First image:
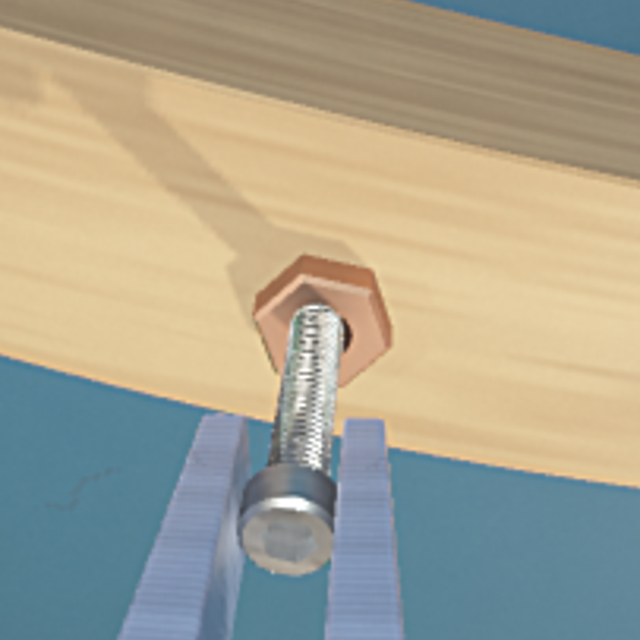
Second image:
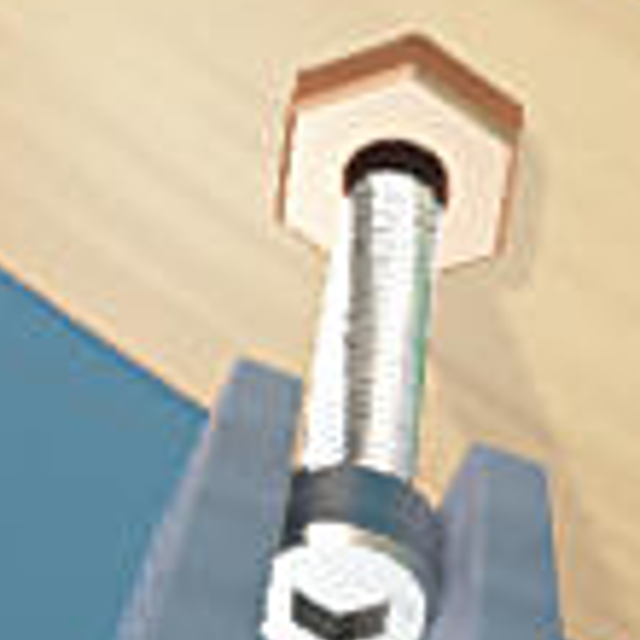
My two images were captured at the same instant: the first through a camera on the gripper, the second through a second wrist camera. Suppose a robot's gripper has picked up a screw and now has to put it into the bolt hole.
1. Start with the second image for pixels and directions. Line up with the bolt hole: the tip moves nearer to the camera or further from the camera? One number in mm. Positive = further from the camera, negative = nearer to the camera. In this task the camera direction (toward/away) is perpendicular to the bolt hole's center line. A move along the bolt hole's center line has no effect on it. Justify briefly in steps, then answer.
The second image: tip at [392, 212], bolt hole at [395, 185]
The first image: tip at [317, 325], bolt hole at [322, 335]
Let g be the gap along the axis, d the offset away from the second image's camera, and s the offset to the right in the second image
s ≈ 0.1 mm
In the second image it looks 1.1 mm out along the axis: 0.48 g + 0.88 d = 1.1
In the first image it looks -0.7 mm out along the axis: 0.55 g - 0.8 d + 0.25 s = -0.7
Solving: g = 0.3 mm, d = 1.1 mm
Final answer: -1.1

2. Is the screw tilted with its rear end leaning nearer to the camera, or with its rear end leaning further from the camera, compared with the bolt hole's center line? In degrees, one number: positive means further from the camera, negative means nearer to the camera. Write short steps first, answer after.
If it were straight, the screw would be seen about 29° from end-on
It's seen about 31° from end-on
Its rear end leans 31 - 29 = 2° further from the camera, so its tip points nearer to the camera
Final answer: 2

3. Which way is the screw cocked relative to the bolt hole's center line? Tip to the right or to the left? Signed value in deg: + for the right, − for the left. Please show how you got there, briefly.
Tip at [392, 212]
20 mm back along its center line: [352, 513]
If it were straight, that would be at [339, 496]
The difference has a component of 15.1 px to the right
At about 30.43 px/mm, that's 15.1 / 30.43 = 0.5 mm
Its rear end leans asin(0.5 / 20) = 1° that way, so its tip points to the left
Final answer: -1
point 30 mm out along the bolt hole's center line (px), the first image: [305, 617]
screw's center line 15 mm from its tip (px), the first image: [301, 443]
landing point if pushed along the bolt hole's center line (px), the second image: [393, 209]
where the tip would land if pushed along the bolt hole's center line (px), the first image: [317, 323]

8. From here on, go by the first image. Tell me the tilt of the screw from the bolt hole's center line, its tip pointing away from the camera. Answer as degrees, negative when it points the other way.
1
